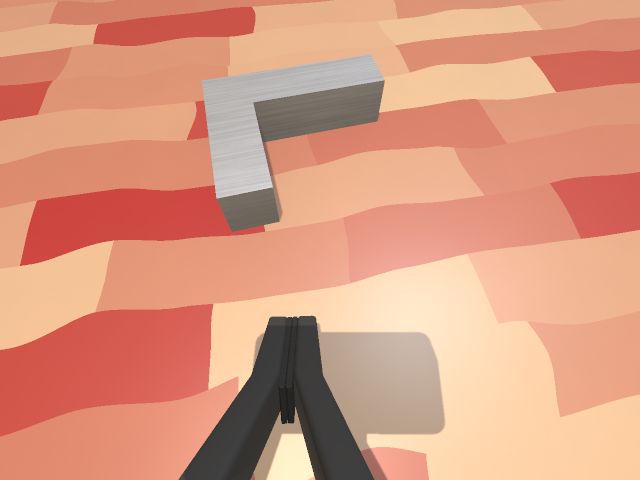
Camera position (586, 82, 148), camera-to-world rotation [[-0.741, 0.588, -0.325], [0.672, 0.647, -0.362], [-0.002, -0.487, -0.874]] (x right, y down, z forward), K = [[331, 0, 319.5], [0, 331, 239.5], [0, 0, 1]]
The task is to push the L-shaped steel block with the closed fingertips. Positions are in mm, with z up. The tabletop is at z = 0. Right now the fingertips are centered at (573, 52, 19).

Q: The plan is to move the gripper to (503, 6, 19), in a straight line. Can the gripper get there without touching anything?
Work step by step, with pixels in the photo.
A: Path of the gripper's tip: (293, 332) to (342, 170)
Height above the table: 19 mm to 19 mm
Nothing is in the way.
Answer: Yes.
